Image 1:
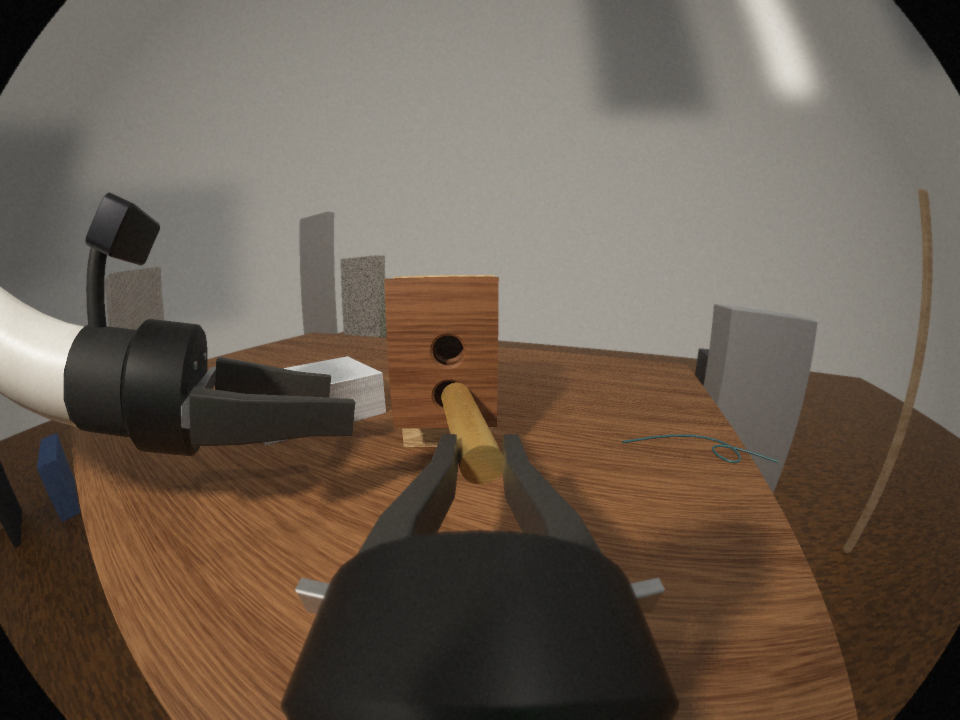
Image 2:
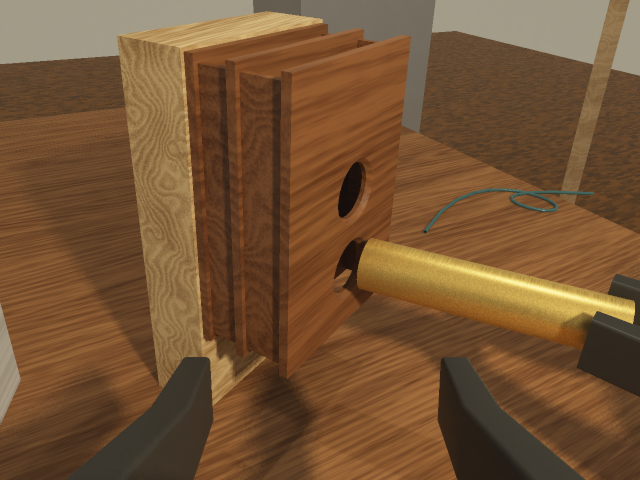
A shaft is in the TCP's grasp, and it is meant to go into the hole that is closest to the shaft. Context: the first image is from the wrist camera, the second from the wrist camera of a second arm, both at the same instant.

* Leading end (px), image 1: [456, 396]
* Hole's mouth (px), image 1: [449, 396]
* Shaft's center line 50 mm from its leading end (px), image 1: [466, 423]
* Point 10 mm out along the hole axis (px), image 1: [448, 400]
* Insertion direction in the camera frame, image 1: [-0.06, -0.24, 0.97]
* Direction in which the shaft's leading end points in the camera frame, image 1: [-0.19, -0.23, 0.95]
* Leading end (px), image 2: [366, 263]
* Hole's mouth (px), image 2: [350, 268]
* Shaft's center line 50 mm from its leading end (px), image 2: [485, 294]
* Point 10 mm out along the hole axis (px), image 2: [371, 275]
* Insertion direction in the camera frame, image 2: [-0.85, -0.28, 0.45]
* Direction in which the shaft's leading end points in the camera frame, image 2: [-0.91, -0.22, 0.35]
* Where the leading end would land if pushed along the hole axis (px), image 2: [356, 260]
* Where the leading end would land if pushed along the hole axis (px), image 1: [456, 394]

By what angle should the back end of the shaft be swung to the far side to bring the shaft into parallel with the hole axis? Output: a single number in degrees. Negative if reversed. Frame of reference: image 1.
1

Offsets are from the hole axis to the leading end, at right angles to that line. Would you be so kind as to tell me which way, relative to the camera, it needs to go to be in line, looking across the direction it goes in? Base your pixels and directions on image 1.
Away from the camera

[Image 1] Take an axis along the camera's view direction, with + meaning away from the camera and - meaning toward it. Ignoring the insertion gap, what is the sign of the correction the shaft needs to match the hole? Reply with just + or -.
+

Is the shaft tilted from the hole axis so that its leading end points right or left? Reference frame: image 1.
Left

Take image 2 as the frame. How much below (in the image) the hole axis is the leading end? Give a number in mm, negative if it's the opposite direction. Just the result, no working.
-4.1
